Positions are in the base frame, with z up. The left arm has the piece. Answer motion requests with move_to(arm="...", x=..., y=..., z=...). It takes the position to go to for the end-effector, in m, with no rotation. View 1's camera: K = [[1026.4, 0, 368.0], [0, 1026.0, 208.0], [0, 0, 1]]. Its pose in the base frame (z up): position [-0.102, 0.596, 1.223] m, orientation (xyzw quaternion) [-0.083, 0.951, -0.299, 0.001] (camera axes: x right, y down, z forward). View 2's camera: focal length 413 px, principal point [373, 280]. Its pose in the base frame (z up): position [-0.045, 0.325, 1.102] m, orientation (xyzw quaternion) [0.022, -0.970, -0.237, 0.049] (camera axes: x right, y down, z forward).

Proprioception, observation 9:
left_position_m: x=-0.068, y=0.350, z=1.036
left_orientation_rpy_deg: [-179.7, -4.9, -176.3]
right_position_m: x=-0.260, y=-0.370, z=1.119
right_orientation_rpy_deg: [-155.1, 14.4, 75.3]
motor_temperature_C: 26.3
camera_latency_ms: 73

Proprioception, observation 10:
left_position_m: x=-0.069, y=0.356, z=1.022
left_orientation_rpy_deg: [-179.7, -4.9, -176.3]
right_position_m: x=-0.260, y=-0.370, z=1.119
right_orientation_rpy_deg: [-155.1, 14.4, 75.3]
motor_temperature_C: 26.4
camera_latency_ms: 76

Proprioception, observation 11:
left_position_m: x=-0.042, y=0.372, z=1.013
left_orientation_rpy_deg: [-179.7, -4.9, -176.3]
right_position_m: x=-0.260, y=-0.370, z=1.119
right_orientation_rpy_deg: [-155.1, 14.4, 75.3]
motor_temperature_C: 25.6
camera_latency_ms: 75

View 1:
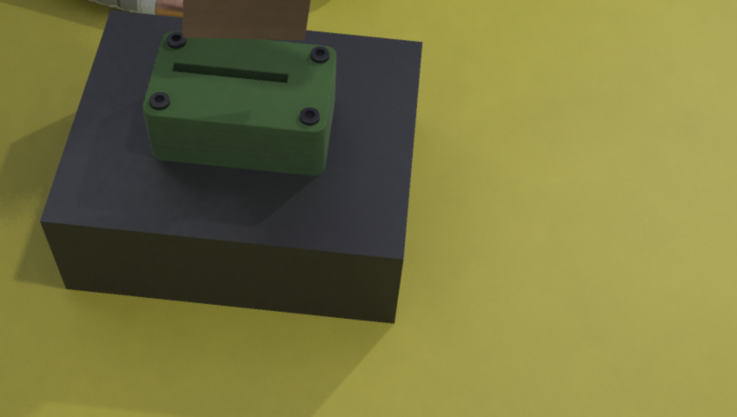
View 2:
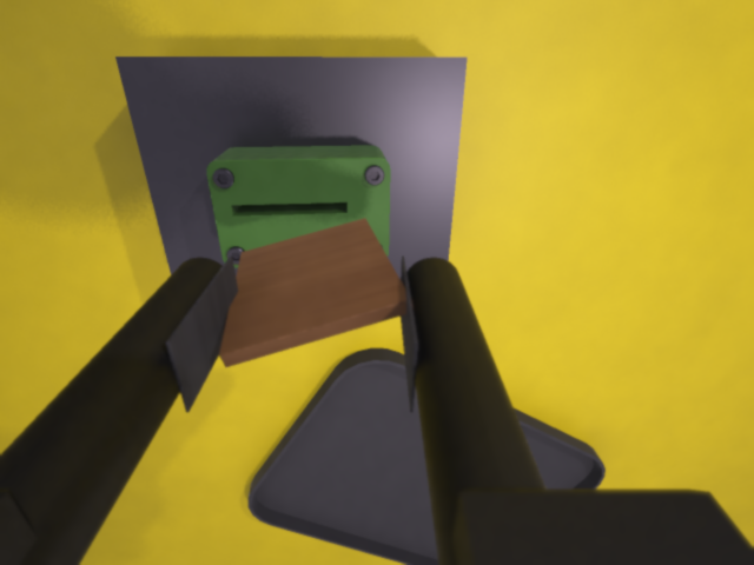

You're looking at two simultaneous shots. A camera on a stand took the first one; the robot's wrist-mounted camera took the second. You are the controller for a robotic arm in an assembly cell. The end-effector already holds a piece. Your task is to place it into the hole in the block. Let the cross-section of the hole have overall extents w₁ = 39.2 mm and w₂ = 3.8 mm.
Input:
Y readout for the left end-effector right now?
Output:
0.372
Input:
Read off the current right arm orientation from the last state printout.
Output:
[-155.1, 14.4, 75.3]
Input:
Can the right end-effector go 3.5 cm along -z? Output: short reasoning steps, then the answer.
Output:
Now at x=-0.260, y=-0.370, z=1.119
Move by x=0.000, y=0.000, z=-0.035
x: -0.260 + 0.000 = -0.260
y: -0.370 + 0.000 = -0.370
z: 1.119 - 0.035 = 1.084
Final answer: move_to(arm="right", x=-0.260, y=-0.370, z=1.084)
